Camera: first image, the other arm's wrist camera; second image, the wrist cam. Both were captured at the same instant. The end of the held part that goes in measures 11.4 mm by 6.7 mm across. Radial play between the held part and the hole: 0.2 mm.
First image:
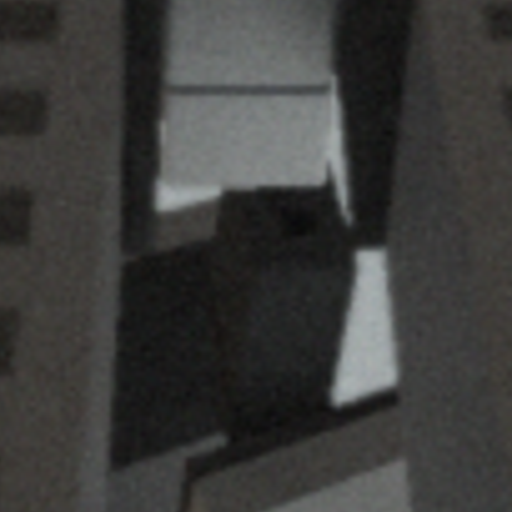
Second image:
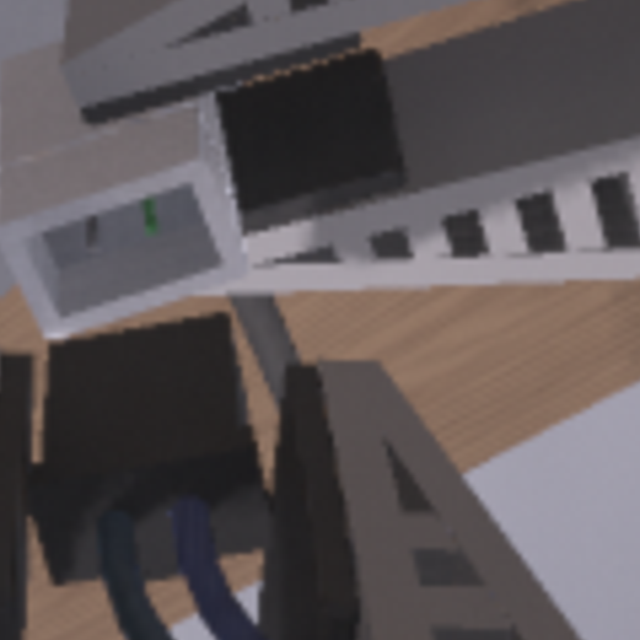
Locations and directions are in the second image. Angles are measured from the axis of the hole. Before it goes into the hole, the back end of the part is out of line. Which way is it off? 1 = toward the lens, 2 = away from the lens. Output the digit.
1
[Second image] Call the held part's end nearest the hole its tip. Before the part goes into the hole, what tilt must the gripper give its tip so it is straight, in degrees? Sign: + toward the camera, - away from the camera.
+4.3°
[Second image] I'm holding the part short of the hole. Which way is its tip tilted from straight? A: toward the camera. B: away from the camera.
B
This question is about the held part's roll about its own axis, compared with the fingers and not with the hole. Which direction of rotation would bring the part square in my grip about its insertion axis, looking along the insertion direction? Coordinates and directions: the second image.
Clockwise
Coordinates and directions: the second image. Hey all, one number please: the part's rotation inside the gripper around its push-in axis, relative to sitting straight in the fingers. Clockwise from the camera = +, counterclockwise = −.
-14.7°
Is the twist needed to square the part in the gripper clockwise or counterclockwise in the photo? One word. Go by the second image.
clockwise
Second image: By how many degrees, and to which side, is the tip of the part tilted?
2.7° to the right
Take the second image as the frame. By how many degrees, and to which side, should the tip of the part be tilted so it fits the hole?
2.7° to the left
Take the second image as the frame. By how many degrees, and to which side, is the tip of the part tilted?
2.7° to the right
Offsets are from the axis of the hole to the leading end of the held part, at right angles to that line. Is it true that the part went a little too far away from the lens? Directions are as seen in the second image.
Yes
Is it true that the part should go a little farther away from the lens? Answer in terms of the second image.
No
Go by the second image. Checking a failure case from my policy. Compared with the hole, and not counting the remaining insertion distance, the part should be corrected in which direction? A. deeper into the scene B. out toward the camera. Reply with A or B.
B
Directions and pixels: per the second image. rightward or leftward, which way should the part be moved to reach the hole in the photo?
leftward
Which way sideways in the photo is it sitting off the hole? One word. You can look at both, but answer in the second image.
right
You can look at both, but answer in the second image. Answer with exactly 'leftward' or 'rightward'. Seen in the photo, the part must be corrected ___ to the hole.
leftward
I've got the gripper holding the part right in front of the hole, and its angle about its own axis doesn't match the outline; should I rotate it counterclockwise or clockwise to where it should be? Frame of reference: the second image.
Rotate it 8.2° counterclockwise.
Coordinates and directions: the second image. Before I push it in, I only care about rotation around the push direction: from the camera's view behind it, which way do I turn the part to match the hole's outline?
Counterclockwise
